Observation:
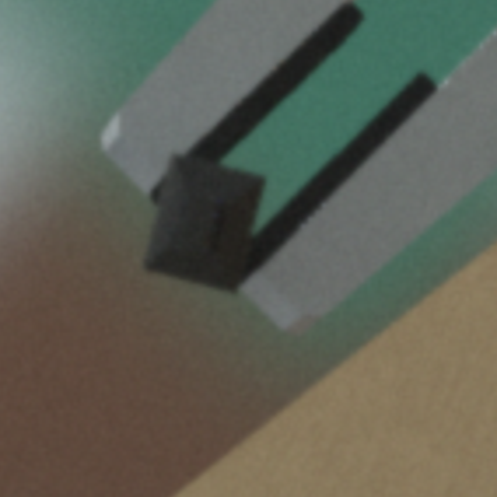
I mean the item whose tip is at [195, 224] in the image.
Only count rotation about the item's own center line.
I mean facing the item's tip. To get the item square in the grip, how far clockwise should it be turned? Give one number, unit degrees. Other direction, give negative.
31
